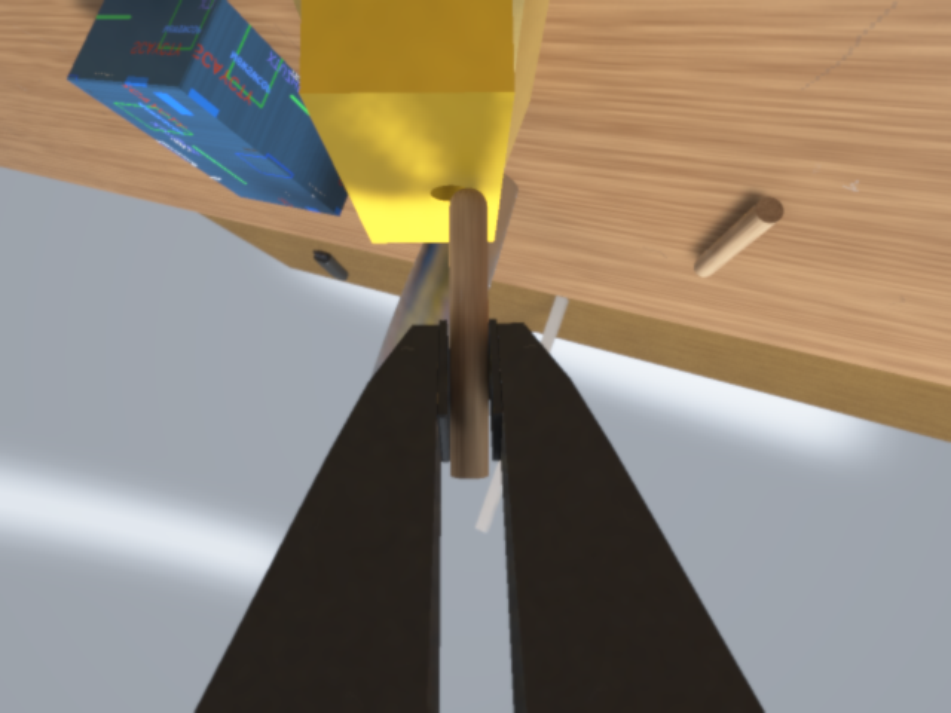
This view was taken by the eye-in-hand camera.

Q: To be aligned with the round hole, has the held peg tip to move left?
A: yes
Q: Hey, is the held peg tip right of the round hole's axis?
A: yes
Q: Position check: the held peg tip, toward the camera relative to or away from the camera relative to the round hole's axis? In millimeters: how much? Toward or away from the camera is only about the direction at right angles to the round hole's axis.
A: toward, 5.1 mm
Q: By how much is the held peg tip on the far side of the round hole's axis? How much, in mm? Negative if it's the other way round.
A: -5.1
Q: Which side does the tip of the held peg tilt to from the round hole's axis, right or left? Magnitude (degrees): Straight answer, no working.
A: right, 1 degree
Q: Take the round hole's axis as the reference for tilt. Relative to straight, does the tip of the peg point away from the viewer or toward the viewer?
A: toward
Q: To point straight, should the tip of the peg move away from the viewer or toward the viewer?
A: away
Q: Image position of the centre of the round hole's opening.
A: x=450, y=193
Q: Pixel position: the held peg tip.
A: x=468, y=188
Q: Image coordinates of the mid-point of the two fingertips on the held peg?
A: x=468, y=344
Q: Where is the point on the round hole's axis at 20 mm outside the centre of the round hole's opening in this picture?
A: x=452, y=304
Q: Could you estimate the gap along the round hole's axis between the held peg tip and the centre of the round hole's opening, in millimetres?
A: 1.3 mm
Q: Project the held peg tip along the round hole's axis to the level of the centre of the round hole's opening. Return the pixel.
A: x=468, y=181
